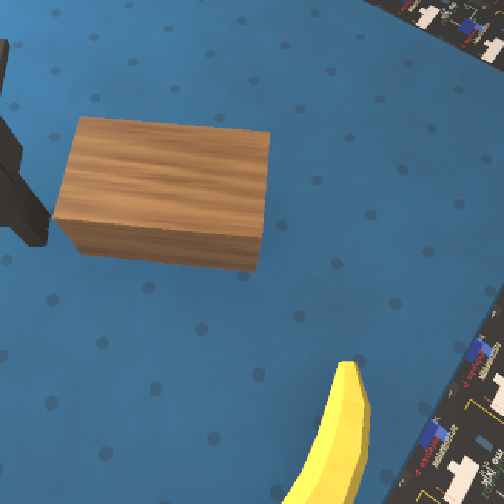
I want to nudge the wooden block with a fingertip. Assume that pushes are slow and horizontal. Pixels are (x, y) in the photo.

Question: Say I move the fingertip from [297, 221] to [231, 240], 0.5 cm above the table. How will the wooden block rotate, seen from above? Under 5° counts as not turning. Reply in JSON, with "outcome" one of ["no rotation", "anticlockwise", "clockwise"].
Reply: {"outcome": "clockwise"}
